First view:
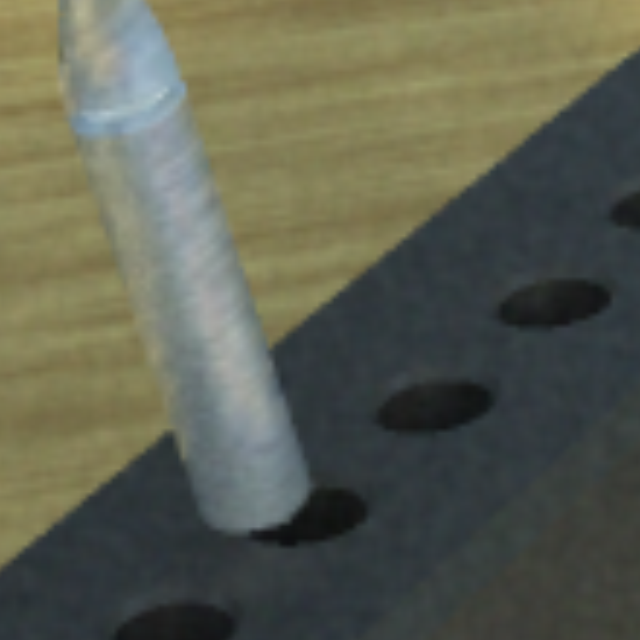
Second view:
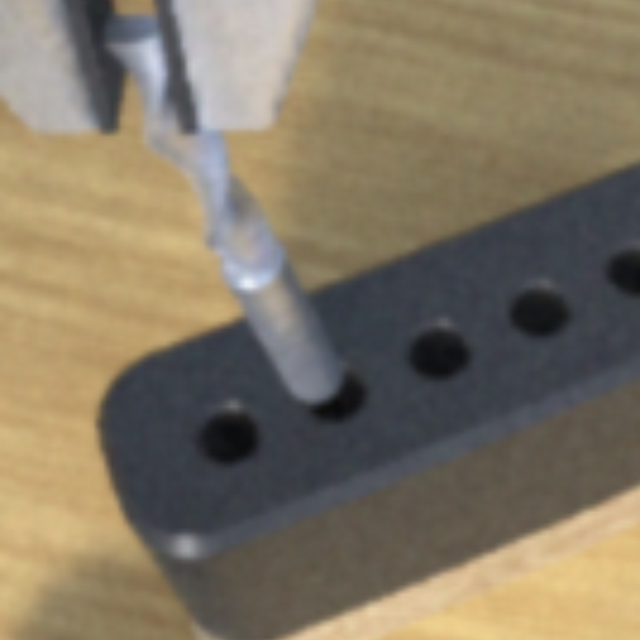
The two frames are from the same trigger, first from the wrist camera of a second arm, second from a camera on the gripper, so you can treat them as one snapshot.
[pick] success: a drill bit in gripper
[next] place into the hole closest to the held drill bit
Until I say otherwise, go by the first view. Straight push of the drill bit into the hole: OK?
No. Tilt the drill bit's rear end 5° to the right and 5° further from the camera, pivoting on its leading end. Shift the drill bit 2.8 mm to the right and 0.6 mm nearer to the camera. Then guide it straight in.
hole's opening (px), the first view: (305, 508)
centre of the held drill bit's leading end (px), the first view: (257, 505)
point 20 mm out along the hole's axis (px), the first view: (248, 215)
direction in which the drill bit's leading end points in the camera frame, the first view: [0.33, 0.81, 0.49]
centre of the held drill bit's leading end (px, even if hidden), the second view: (316, 377)
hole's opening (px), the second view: (334, 392)
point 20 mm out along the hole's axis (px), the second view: (316, 309)
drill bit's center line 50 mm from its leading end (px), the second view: (188, 143)
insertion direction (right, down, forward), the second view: [0.06, 0.57, 0.82]
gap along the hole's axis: 0.5 mm
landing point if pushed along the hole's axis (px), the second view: (316, 379)
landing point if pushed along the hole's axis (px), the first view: (259, 512)
